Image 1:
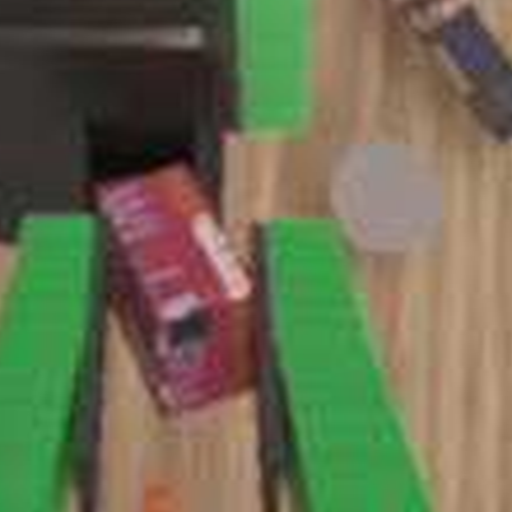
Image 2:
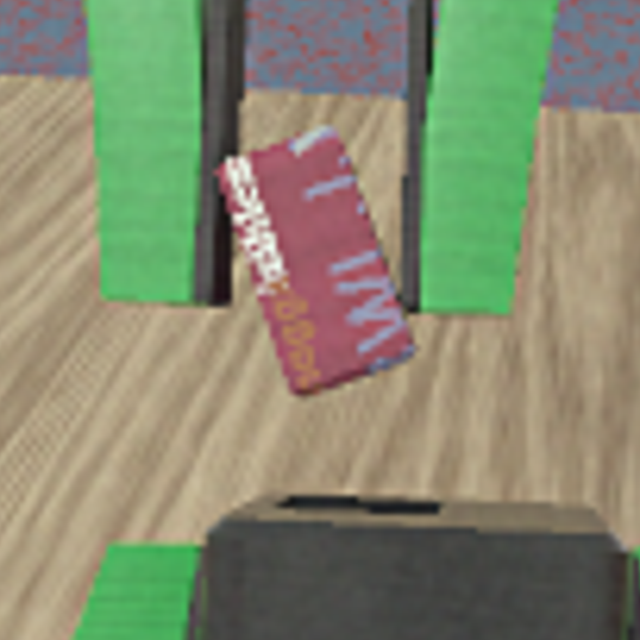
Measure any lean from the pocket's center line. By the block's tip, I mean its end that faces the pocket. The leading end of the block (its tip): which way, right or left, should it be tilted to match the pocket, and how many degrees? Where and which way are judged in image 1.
Right, 21.6°
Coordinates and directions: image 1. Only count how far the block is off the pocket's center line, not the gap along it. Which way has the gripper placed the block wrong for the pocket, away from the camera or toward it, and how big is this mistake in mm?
Toward the camera, 2.1 mm.
